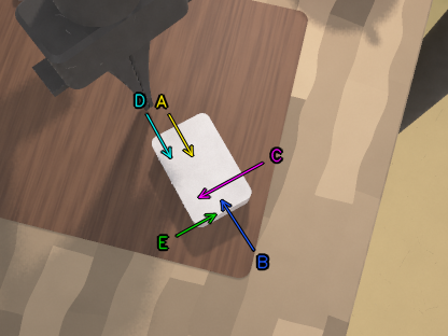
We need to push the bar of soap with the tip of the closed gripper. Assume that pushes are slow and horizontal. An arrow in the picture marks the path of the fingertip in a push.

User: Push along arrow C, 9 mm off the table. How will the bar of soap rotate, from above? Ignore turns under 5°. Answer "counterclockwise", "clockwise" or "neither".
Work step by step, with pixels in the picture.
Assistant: The push goes from (262, 163) to (199, 197).
In the picture, it goes mostly left.
The center of mass is at (201, 170).
The push's line passes below the center of mass.
Pushing left, below the center of mass, turns it clockwise.
Answer: clockwise
